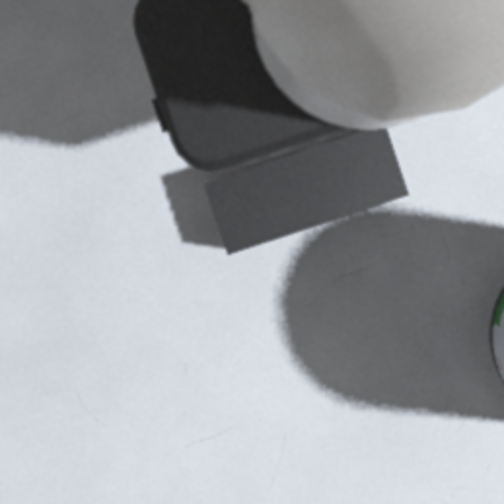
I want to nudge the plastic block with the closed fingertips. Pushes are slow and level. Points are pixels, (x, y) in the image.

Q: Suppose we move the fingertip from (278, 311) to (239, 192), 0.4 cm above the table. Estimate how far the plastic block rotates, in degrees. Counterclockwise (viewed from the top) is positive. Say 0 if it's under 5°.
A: -37
